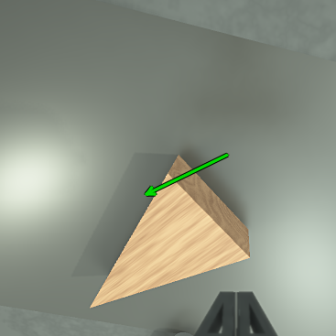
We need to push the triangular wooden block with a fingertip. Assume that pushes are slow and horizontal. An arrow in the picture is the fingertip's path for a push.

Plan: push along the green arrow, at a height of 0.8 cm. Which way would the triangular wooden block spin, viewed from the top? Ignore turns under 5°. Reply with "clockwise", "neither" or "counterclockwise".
counterclockwise

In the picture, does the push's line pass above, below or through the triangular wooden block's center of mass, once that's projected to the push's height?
Above it

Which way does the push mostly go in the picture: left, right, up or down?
left
